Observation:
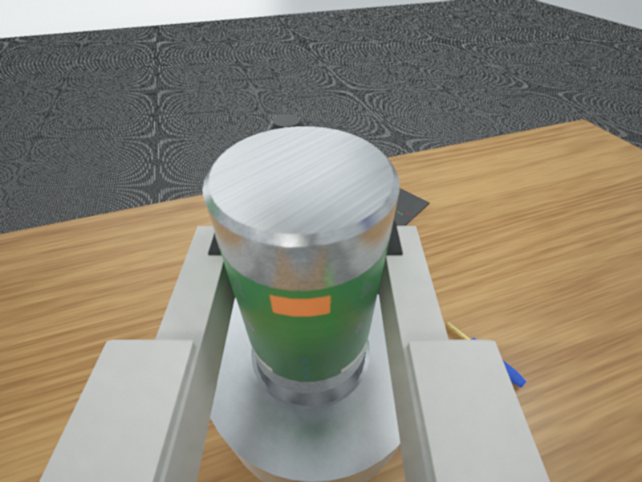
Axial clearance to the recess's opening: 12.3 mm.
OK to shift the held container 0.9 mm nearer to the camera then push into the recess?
No. That move goes the wrong way. Move the held container 0.9 mm further from the camera. Then guide it straight in.
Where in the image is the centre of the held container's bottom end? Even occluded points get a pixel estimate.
(309, 336)
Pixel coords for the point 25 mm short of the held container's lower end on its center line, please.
(308, 308)
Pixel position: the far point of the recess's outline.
(308, 299)
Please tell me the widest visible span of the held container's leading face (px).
105 px
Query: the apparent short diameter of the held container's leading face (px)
96 px
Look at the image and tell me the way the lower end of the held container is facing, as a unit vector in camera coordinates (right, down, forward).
[0.00, 0.69, 0.72]
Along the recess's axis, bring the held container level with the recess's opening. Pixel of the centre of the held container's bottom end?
(310, 347)
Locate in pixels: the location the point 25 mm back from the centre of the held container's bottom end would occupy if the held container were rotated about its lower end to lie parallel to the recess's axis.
(308, 308)
